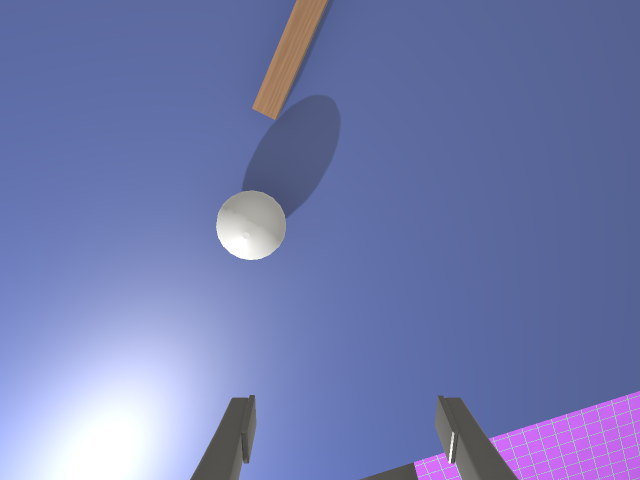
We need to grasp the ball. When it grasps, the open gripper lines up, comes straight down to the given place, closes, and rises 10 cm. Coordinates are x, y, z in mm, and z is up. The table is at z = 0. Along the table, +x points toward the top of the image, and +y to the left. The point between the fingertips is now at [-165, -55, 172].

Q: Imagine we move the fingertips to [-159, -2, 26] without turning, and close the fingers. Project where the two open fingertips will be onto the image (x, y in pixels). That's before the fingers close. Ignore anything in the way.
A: [208, 254] and [302, 255]

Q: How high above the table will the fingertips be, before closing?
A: 26 mm

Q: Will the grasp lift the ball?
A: No
